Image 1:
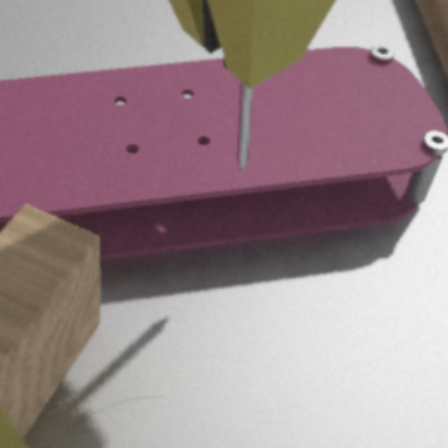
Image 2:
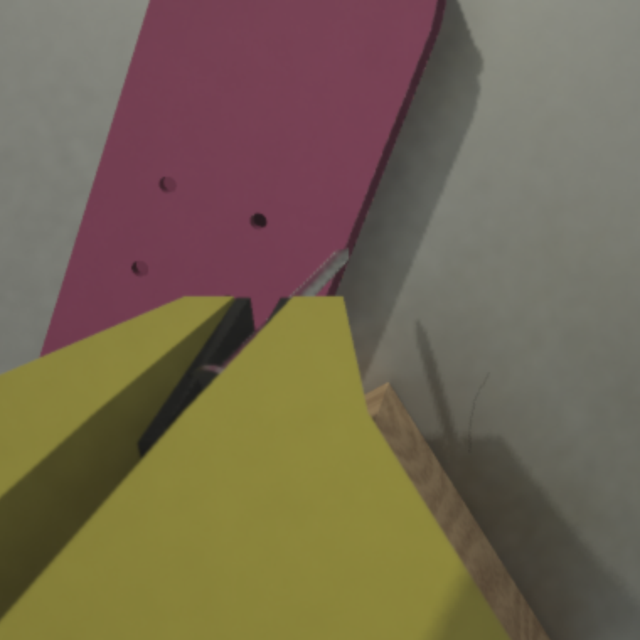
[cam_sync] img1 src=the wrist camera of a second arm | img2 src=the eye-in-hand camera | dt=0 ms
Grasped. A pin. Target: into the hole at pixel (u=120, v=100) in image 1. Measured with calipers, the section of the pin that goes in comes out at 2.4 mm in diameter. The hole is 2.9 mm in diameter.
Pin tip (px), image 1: (241, 172)
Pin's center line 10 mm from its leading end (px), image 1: (244, 134)
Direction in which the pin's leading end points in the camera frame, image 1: [0.06, 0.73, 0.68]
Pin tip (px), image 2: (347, 249)
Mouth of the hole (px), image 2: (140, 268)
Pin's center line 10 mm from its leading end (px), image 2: (327, 270)
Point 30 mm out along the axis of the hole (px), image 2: (34, 337)
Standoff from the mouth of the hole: 6.1 mm
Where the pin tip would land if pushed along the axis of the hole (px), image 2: (355, 239)
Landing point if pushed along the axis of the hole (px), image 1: (238, 192)
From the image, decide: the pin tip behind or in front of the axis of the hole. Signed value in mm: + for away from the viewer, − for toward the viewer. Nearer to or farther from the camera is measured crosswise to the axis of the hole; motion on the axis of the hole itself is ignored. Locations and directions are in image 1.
-25.2
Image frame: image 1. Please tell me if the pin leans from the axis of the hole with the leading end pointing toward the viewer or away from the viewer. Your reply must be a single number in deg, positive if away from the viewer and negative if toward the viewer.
-3
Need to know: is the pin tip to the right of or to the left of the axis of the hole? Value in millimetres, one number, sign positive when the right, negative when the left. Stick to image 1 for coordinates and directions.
27.0
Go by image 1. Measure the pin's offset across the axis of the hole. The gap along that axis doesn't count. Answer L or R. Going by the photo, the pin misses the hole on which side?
R
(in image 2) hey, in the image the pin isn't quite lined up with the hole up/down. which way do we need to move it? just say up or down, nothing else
down
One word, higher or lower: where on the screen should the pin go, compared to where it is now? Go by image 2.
lower
